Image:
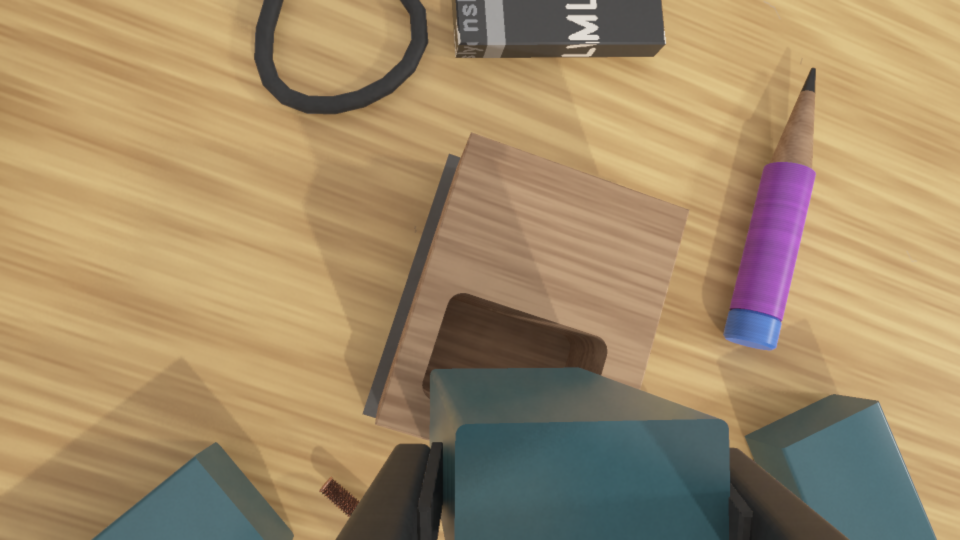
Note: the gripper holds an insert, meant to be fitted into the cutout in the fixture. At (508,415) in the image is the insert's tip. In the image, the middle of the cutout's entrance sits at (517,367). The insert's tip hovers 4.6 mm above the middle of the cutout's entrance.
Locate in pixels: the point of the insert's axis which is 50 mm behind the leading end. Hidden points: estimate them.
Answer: (560,469)
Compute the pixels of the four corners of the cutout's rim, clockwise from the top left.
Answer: (452,288), (611,340), (581,446), (417,396)
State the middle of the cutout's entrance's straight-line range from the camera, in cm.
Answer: 16.1 cm
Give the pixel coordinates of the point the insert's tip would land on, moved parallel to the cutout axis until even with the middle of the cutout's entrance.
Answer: (504,412)
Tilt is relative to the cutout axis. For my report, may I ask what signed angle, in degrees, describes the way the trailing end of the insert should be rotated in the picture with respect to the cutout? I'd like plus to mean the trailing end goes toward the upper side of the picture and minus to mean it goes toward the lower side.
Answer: +2.3°
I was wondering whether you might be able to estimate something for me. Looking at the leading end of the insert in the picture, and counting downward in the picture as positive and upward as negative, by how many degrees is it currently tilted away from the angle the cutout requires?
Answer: -2.3°
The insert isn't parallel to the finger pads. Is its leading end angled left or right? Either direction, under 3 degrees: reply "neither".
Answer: left
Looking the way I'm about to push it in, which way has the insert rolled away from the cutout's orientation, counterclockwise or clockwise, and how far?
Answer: Counterclockwise, 17.7°.
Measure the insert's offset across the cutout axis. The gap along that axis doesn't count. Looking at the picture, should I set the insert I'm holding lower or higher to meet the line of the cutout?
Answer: higher
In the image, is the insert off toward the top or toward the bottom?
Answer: Bottom
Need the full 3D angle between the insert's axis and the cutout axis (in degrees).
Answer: 2.4 degrees
